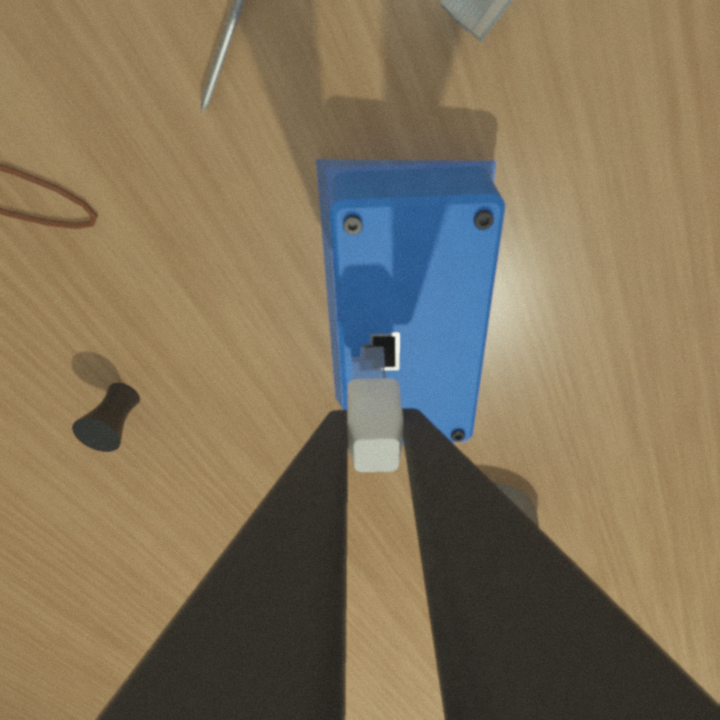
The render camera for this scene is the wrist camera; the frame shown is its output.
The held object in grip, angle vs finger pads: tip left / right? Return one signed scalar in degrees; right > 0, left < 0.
0

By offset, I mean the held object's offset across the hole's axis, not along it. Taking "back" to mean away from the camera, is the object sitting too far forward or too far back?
too far back

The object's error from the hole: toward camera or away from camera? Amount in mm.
Away from camera, 2.0 mm.

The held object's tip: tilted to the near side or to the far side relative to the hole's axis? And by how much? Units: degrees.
0°

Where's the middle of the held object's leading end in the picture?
(371, 362)

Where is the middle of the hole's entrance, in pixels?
(384, 352)

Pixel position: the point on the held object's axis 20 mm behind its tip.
(374, 411)

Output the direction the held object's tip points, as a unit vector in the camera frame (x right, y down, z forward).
[-0.02, -0.63, 0.78]

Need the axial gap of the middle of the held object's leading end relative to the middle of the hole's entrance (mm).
1.8

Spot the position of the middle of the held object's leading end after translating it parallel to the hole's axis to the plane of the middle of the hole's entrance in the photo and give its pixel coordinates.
(371, 358)

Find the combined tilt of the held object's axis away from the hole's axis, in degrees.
0
